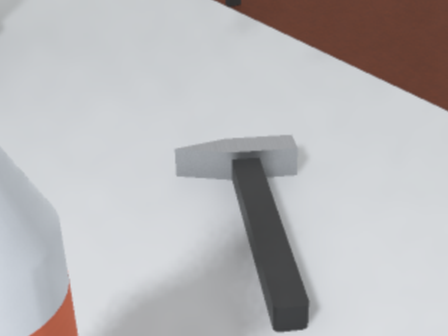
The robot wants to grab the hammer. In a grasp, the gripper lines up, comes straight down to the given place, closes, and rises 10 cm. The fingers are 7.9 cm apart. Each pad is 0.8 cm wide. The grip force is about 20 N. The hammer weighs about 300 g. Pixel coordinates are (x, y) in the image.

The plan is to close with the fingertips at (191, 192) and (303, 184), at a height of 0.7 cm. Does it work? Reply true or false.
true
